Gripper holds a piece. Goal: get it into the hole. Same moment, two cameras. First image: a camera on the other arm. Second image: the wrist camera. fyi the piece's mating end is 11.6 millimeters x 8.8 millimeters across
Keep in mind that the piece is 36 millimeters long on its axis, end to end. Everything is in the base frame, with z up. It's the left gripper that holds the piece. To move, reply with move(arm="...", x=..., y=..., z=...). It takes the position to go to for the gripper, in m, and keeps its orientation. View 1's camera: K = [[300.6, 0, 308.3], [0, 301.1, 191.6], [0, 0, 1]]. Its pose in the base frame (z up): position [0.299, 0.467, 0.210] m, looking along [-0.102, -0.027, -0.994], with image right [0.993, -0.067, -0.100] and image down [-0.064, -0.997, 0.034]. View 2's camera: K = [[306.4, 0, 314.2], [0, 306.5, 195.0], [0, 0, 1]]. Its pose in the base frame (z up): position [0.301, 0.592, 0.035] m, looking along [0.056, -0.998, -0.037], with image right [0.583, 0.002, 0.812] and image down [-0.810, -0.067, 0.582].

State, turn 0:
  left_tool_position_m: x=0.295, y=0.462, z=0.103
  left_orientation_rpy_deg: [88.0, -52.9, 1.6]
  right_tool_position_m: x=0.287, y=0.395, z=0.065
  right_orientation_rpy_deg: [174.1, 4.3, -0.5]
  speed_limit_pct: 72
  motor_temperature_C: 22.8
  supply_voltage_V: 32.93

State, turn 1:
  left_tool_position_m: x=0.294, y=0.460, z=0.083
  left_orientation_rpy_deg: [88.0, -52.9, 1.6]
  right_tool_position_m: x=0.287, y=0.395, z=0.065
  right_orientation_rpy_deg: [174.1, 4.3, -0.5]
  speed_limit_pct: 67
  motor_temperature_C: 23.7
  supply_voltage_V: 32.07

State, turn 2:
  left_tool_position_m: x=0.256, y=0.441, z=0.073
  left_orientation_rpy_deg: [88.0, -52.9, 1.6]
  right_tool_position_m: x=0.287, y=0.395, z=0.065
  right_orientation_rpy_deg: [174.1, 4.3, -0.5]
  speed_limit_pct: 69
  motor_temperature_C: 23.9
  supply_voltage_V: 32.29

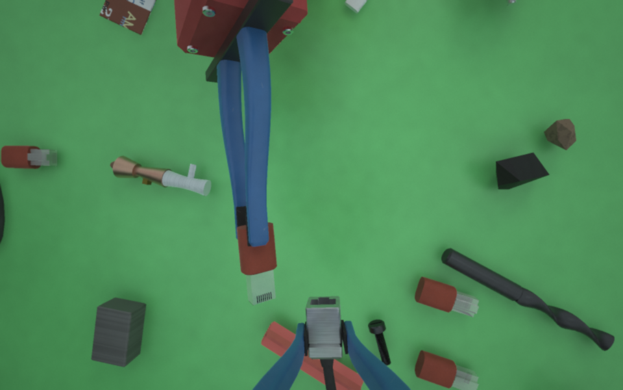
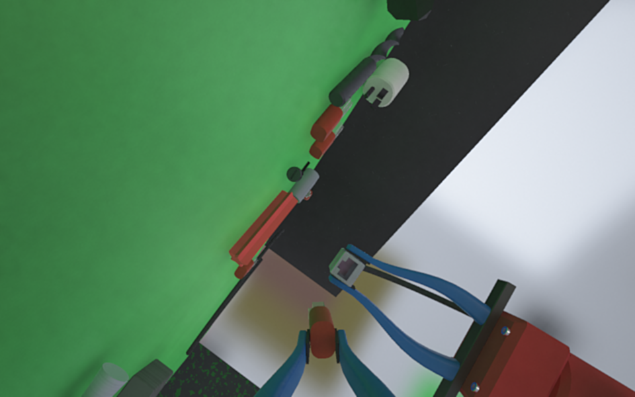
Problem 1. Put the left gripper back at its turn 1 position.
move(arm="left", x=0.294, y=0.460, z=0.083)

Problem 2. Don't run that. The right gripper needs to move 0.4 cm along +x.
move(arm="right", x=0.291, y=0.395, z=0.065)
